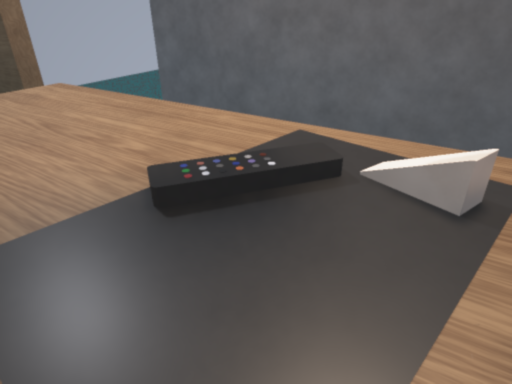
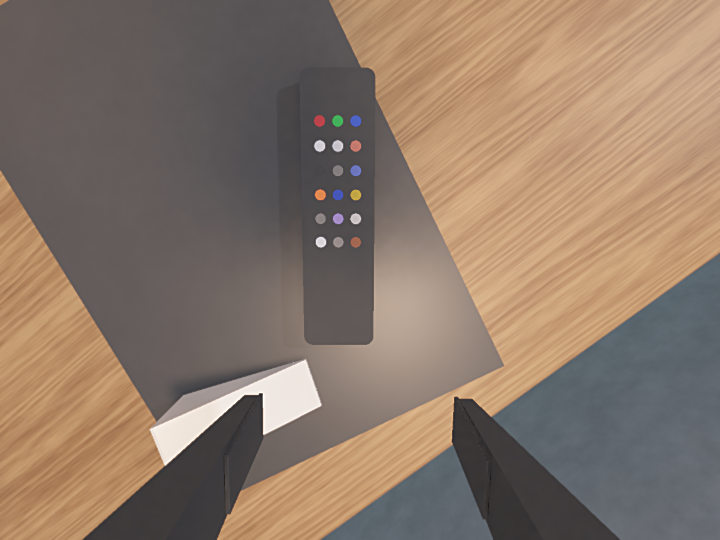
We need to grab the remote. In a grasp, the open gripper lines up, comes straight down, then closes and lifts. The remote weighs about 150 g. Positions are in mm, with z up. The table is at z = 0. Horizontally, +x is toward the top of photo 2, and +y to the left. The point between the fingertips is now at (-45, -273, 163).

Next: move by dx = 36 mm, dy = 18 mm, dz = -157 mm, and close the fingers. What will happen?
It's held firmly, and lifts cleanly.

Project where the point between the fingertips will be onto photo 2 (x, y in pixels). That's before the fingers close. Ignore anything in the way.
(335, 260)

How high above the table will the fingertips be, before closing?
7 mm
